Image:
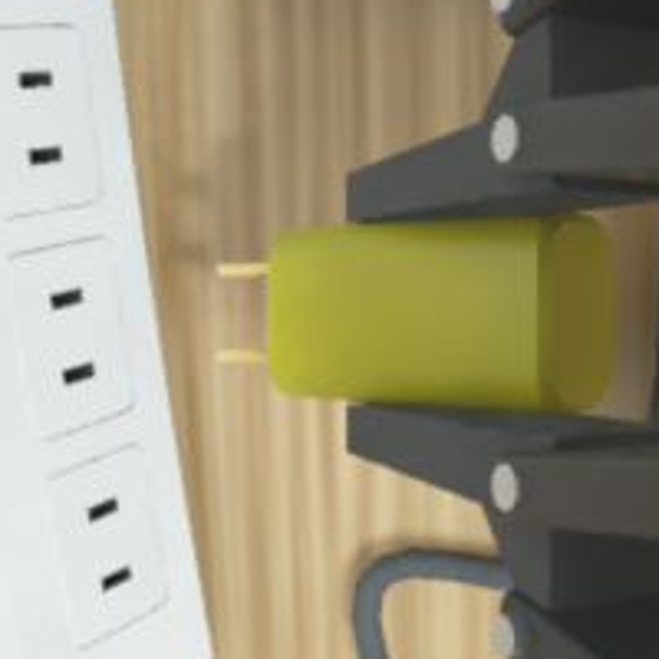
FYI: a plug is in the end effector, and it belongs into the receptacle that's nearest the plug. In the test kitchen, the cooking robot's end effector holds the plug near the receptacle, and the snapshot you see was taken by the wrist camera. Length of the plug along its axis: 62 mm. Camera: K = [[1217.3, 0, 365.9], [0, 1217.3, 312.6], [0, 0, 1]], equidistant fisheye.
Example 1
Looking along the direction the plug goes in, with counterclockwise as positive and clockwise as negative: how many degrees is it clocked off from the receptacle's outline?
-11°
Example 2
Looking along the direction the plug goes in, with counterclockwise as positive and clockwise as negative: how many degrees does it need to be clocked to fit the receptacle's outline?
11°
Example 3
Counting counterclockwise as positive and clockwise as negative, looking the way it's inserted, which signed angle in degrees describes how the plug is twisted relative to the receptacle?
-11°
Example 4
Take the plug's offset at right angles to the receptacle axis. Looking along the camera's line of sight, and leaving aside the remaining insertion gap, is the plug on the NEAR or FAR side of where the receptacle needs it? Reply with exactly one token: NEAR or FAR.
FAR
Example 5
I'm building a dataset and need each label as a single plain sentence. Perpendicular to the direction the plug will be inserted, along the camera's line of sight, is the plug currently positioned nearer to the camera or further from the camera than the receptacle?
It is positioned further from the camera.
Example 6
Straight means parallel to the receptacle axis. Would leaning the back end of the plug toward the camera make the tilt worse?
Yes
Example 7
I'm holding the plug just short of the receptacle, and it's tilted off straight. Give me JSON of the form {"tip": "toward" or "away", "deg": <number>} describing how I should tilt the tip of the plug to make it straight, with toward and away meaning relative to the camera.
{"tip": "toward", "deg": 9}
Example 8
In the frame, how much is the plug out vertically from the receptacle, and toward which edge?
3.0 mm, toward the top edge
